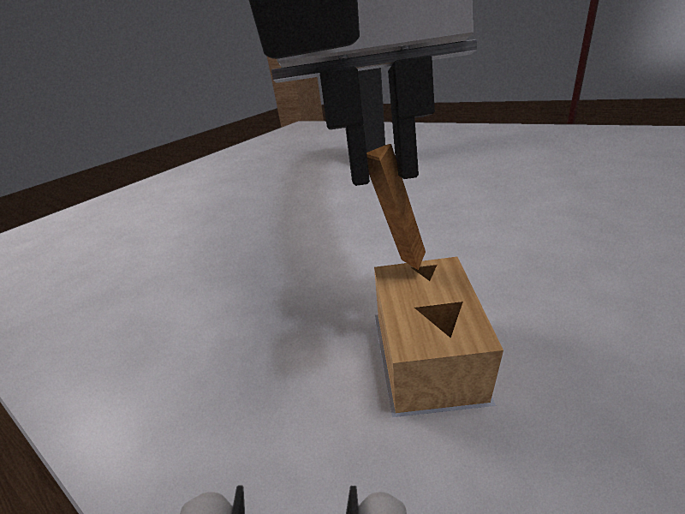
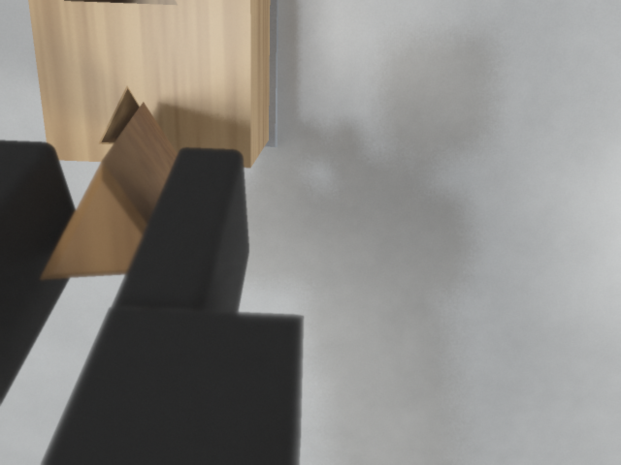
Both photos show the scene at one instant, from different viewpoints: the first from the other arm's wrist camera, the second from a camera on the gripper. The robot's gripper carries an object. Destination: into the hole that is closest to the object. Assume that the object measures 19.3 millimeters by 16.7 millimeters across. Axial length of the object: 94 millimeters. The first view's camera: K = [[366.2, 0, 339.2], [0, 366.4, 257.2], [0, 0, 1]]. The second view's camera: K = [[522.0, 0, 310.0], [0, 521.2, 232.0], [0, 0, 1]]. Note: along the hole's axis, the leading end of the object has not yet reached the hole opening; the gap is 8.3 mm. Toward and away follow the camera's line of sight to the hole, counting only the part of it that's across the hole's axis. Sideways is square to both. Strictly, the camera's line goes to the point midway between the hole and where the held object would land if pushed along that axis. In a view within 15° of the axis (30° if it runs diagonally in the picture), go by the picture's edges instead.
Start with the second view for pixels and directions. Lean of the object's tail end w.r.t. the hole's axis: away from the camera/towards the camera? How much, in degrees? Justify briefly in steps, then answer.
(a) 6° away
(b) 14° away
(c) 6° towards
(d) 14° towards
Leading end at (146, 138)
50 mm back along its center line: (133, 174)
If it were straight, that would be at (70, 174)
The difference has a component of 51.9 px towards the camera
At about 4.4 px/mm, that's 51.9 / 4.4 = 11.8 mm
Its tail end leans asin(11.8 / 50) = 14° that way, so its leading end points away from the camera
Answer: d
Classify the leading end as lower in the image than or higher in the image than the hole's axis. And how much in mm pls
lower, 5.4 mm
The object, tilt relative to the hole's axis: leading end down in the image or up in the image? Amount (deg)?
up, 6°
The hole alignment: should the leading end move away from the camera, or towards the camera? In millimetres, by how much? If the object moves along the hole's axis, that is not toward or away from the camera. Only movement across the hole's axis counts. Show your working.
The second view: leading end at (146, 138), hole at (130, 125)
The first view: leading end at (415, 261), hole at (426, 270)
Let g be the gap along the axis, d the offset away from the second view's camera, and s the offset downward in the second view
s ≈ 5.4 mm
In the second view it looks -2.7 mm out along the axis: 0.36 g + 0.93 d - 0.04 s = -2.7
In the first view it looks 6.6 mm out along the axis: 0.75 g + 0.41 d + 0.52 s = 6.6
Solving: g = 8.3 mm, d = -5.9 mm
Answer: away, 5.9 mm
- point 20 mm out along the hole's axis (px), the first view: (426, 250)
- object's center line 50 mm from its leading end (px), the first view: (397, 209)
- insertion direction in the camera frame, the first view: [0.12, 0.78, 0.62]
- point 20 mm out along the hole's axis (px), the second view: (105, 134)
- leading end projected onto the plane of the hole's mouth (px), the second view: (154, 134)
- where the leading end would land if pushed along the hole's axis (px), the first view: (415, 269)
